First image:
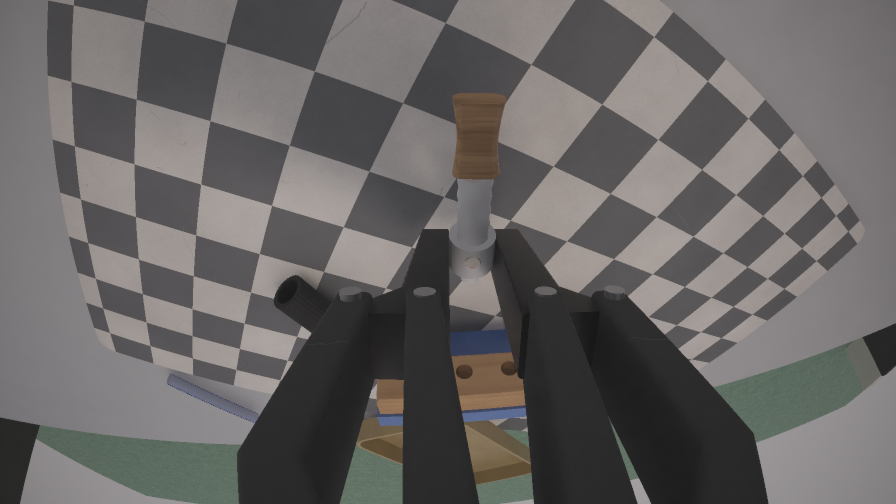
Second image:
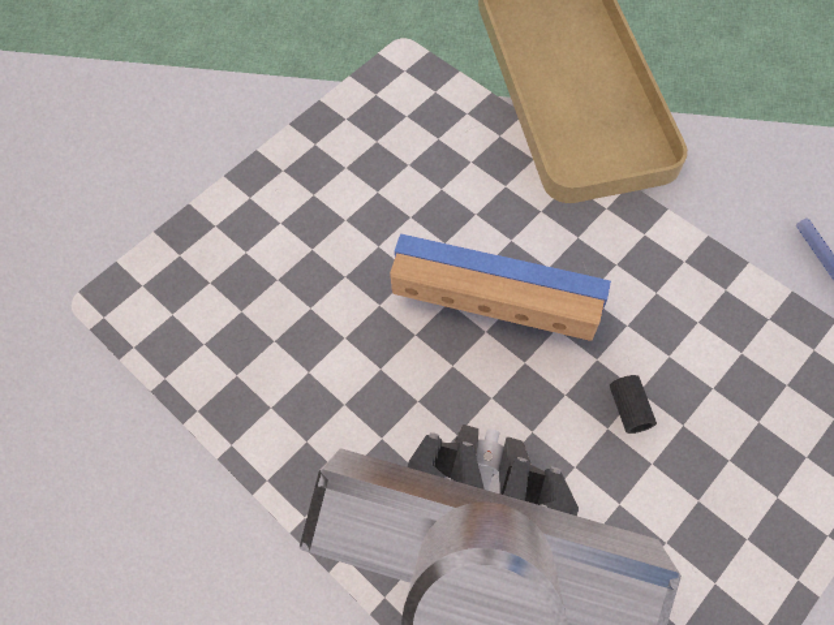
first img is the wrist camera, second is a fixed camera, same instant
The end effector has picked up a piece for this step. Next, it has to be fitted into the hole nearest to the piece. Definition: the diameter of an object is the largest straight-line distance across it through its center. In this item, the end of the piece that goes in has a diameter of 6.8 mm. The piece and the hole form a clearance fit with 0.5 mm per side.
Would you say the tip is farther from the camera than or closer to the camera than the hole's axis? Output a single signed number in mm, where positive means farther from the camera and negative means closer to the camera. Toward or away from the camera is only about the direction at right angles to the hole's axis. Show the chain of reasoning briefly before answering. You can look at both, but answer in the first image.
The first image: tip at x=470, y=276, hole at x=464, y=371
The second image: tip at x=493, y=431, hole at x=521, y=317
Let g be the gap along the axis, d the offset away from the first image's camera, and s the offset to the right in the first image
s ≈ -0.1 mm
In the first image it looks 32.2 mm out along the axis: 0.46 g + 0.89 d = 32.2
In the second image it looks 59.9 mm out along the axis: 0.89 g + 0.45 d - 0.06 s = 59.9
Solving: g = 66.3 mm, d = 1.9 mm
So: +1.9

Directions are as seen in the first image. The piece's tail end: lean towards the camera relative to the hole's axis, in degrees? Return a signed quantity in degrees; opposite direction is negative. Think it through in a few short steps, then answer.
Tip at x=470, y=276
50 mm back along its center line: x=476, y=153
If it were straight, that would be at x=476, y=153
The difference has a component of 0.0 px closer to the camera
At about 2.14 px/mm, that's 0.0 / 2.14 = 0.0 mm
Its tail end leans asin(0.0 / 50) = 0° that way
So: 0

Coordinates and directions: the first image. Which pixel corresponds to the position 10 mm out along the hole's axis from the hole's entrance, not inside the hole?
x=464, y=361

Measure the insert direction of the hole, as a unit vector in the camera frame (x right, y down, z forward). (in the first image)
[0.00, 0.68, 0.73]

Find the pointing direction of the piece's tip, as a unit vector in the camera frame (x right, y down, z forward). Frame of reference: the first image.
[0.00, 0.68, 0.73]

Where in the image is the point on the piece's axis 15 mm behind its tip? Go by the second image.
x=486, y=458

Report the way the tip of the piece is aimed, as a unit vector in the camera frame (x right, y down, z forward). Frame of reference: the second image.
[0.27, -0.86, 0.43]

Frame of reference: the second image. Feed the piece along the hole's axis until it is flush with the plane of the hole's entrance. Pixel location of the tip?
x=521, y=318

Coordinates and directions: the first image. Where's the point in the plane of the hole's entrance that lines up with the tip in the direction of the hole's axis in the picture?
x=464, y=368
